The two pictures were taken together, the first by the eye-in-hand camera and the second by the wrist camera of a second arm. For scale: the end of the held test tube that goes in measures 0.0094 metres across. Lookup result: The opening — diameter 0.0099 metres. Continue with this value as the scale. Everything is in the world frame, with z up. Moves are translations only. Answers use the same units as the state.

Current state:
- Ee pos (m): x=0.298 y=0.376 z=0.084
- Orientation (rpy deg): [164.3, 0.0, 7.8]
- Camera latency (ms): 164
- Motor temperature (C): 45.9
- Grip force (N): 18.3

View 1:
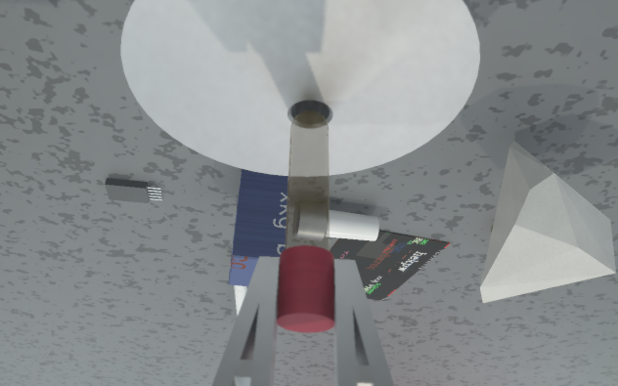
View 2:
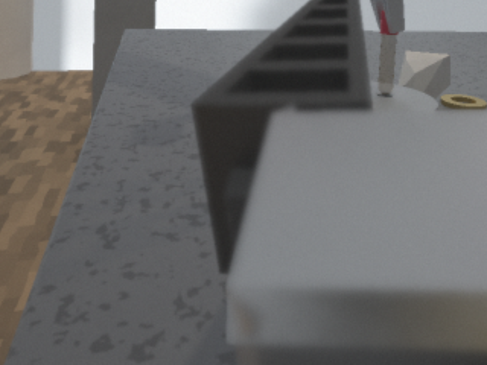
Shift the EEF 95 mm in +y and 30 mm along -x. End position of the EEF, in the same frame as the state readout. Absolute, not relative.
x=0.268 y=0.471 z=0.084
